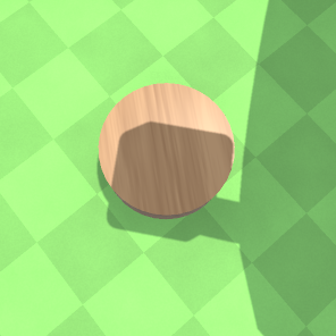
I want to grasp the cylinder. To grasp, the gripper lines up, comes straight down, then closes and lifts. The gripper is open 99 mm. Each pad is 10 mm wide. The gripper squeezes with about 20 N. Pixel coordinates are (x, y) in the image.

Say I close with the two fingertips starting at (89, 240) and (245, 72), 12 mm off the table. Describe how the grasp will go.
It's held firmly, and lifts cleanly.
